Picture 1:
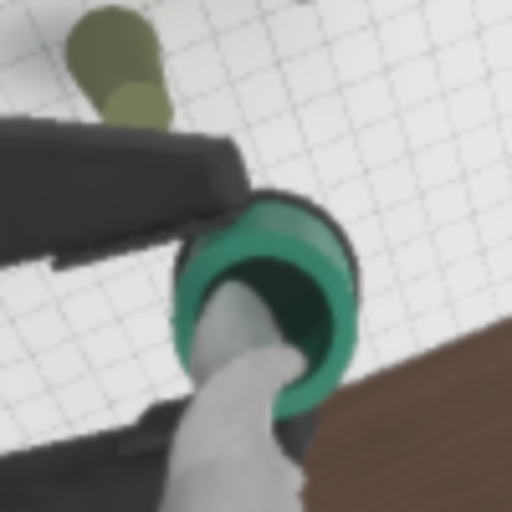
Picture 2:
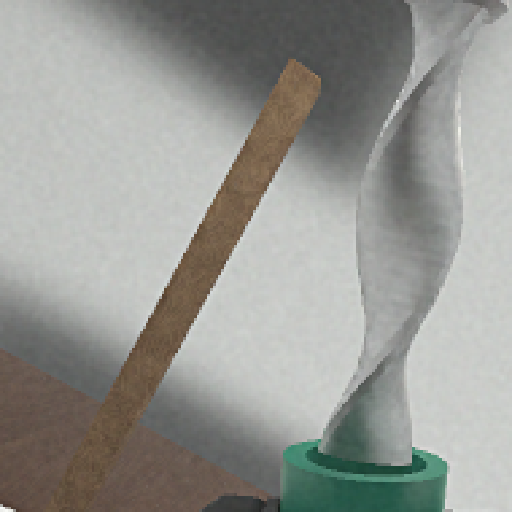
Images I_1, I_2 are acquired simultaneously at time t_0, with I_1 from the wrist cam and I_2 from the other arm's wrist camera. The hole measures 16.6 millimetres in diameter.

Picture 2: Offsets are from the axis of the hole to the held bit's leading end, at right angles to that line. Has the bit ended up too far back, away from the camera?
No

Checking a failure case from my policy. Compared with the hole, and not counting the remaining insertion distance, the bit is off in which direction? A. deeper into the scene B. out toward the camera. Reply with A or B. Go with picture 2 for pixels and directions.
B

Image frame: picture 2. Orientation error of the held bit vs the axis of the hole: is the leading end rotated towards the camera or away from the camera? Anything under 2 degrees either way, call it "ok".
Away

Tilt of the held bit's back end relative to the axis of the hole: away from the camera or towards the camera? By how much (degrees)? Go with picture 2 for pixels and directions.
2.5 degrees towards

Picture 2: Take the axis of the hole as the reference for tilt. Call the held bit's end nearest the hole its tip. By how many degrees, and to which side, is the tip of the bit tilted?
5.9° to the left

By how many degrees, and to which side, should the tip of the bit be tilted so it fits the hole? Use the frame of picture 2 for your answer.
5.9° to the right

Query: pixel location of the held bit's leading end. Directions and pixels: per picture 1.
(251, 330)

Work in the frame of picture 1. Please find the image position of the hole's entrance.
(264, 326)

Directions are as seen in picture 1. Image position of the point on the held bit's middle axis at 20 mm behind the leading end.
(245, 389)

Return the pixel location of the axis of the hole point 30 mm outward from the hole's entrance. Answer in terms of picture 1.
(261, 388)

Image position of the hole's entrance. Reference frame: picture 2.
(366, 458)

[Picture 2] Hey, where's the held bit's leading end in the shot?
(365, 456)

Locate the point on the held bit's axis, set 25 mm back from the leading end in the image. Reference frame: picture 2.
(401, 264)

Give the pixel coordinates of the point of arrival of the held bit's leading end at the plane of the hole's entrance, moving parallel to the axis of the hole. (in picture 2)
(365, 461)

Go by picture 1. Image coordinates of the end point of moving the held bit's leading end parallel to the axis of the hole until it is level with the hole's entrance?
(251, 329)
